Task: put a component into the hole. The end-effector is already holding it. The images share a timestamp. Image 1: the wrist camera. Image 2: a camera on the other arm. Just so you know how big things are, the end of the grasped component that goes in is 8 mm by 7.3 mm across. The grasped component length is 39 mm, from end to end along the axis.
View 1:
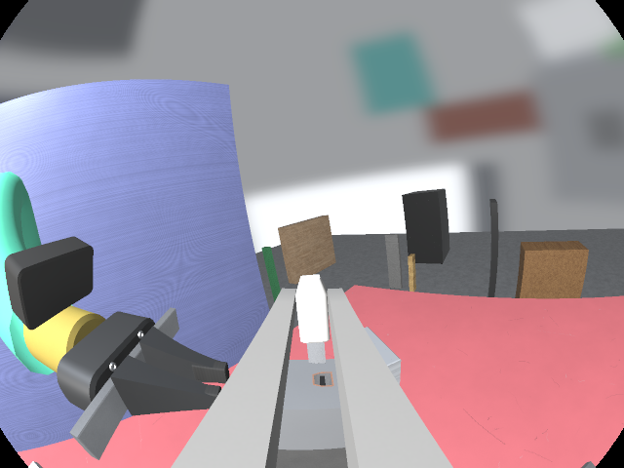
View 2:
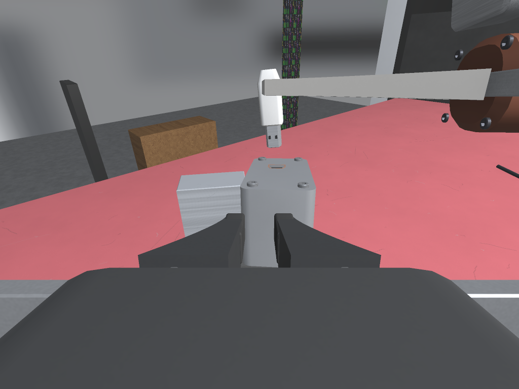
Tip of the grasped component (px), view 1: (317, 358)
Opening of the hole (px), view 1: (322, 379)
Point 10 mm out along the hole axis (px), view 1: (323, 364)
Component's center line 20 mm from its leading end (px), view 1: (313, 320)
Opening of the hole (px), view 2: (276, 166)
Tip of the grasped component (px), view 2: (274, 146)
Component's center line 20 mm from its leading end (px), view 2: (271, 108)
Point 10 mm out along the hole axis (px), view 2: (277, 149)
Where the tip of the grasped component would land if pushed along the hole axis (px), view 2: (273, 167)
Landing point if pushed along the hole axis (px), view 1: (316, 377)
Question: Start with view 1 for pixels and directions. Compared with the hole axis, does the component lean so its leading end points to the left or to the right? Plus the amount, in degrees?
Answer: Right, 5 degrees
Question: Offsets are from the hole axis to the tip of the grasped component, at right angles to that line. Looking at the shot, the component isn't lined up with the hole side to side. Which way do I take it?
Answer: Right
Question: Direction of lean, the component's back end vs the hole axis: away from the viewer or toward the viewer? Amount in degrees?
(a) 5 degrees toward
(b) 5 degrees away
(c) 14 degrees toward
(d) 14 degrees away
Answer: b
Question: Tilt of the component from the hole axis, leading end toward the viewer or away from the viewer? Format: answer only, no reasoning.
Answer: Toward
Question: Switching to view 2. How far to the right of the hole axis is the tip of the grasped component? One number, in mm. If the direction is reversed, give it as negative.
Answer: -2
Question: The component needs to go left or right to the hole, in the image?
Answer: Right
